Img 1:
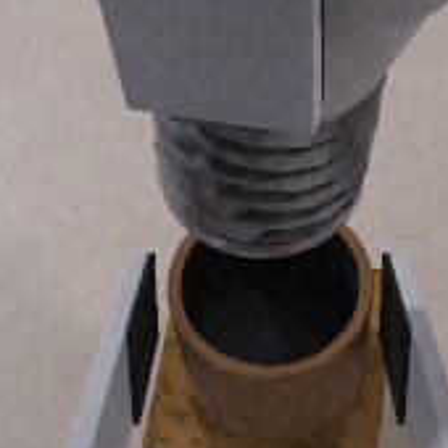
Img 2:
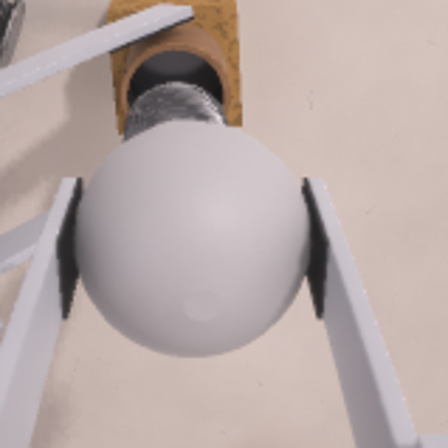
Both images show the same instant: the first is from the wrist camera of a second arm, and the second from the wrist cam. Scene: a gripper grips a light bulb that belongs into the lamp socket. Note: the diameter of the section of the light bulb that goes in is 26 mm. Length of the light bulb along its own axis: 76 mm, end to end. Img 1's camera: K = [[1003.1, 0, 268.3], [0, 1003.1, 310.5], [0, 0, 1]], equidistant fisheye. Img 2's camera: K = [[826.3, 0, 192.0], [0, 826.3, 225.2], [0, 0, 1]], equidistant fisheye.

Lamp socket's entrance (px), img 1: (270, 282)
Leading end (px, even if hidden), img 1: (261, 175)
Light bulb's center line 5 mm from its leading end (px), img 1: (262, 150)
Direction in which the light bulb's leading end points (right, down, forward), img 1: [-0.04, 0.47, 0.88]
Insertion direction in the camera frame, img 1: [0.03, 0.43, 0.90]
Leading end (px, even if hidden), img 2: (175, 129)
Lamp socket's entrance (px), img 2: (175, 97)
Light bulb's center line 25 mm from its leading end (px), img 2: (182, 173)
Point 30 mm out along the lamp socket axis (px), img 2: (174, 132)
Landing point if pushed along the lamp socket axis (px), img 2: (175, 95)
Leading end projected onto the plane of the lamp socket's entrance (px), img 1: (267, 281)
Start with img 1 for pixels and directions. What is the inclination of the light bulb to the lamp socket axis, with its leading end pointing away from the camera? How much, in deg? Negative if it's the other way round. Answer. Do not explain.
-3
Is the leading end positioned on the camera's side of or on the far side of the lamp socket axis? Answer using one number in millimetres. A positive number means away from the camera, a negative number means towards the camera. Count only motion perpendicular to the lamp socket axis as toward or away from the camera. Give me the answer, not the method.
+0.2
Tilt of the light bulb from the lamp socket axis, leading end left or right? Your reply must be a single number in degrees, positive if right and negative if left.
-4
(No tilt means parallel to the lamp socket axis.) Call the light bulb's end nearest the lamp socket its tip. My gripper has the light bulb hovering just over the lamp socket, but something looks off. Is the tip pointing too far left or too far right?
Too far left.
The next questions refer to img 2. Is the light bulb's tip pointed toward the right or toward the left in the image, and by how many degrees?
Toward the left, 4°
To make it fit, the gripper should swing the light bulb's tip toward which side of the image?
Right
